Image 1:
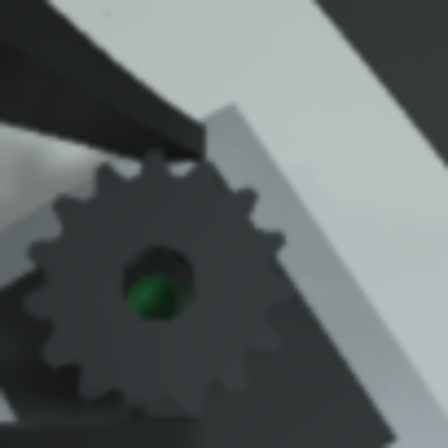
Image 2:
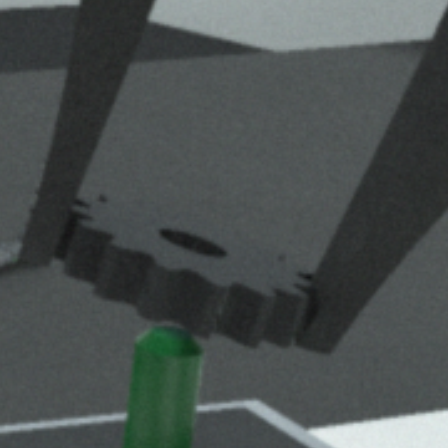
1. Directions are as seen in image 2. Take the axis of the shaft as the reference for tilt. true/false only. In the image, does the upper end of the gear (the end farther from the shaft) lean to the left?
false
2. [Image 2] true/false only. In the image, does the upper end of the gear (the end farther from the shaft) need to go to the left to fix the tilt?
true
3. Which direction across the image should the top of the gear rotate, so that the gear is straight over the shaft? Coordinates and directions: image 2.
Left
